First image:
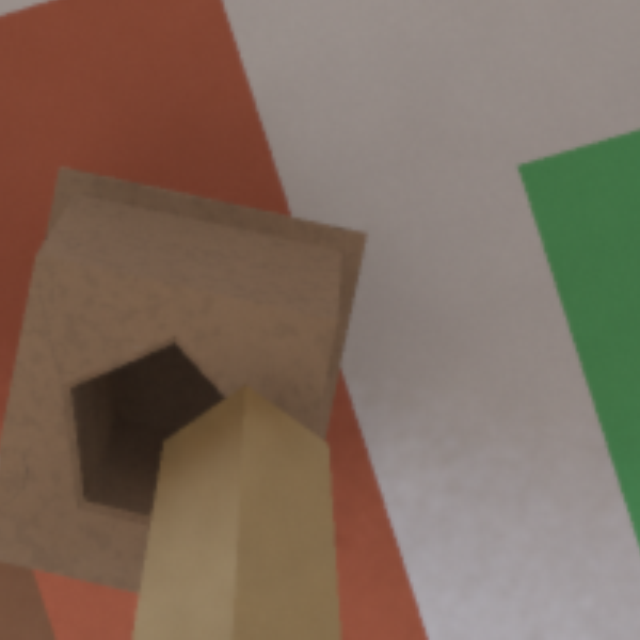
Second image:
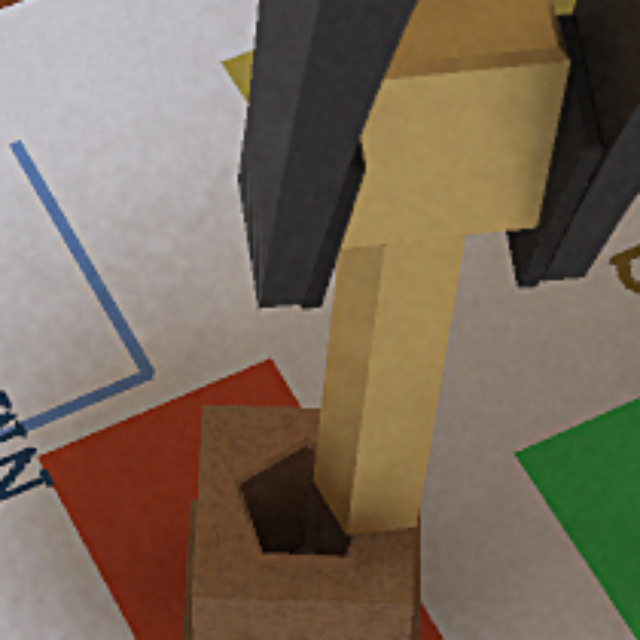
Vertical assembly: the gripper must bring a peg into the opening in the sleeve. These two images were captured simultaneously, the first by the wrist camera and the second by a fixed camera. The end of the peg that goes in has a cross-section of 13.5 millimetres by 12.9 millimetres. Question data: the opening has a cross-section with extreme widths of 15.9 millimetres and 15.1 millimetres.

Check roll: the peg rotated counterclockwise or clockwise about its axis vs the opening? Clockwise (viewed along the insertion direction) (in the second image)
Counterclockwise
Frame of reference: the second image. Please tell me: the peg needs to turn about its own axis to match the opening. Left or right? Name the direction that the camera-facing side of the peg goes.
Left
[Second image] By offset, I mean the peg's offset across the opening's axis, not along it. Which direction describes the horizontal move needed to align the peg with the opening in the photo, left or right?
Left
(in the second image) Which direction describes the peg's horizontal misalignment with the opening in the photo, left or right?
Right
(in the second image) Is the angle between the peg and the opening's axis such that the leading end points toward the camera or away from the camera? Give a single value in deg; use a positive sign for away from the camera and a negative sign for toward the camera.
0
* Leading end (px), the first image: (246, 469)
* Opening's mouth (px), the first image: (155, 439)
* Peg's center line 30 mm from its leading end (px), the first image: (239, 609)
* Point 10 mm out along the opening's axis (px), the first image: (143, 478)
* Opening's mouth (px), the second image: (305, 502)
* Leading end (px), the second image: (372, 489)
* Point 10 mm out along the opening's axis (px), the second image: (306, 457)
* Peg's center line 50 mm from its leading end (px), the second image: (407, 239)
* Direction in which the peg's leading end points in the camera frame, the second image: [-0.04, 0.62, 0.78]
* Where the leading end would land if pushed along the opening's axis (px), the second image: (371, 502)
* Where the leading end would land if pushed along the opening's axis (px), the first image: (248, 457)
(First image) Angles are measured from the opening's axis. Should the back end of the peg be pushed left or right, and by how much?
Left, 2°
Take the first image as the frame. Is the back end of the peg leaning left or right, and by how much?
Right, 2°
